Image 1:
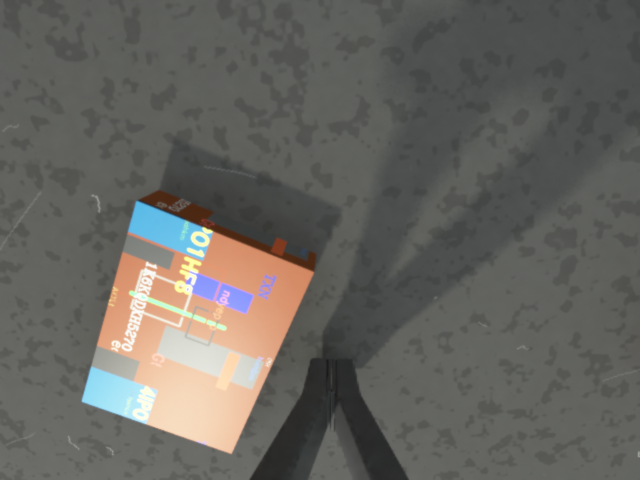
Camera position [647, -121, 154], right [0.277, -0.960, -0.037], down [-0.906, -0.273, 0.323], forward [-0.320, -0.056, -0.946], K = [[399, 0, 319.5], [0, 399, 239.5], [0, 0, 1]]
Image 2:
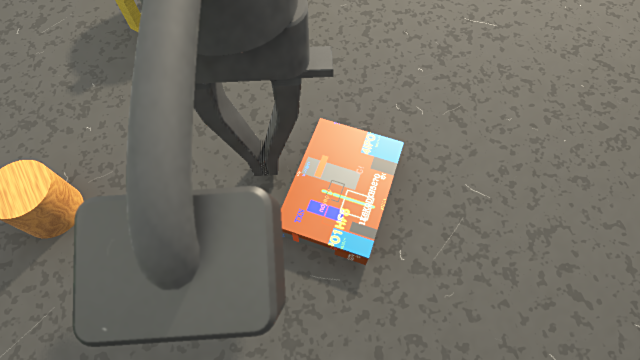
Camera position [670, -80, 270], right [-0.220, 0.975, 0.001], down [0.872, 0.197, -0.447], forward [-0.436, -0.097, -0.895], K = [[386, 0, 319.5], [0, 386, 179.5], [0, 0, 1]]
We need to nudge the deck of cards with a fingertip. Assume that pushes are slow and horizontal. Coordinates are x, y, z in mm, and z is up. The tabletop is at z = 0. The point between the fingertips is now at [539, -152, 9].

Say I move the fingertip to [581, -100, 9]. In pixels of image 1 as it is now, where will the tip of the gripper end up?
[236, 260]

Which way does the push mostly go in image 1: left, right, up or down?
up

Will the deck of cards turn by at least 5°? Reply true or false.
true

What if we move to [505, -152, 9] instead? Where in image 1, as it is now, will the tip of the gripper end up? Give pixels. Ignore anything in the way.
[311, 437]

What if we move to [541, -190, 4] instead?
[415, 388]
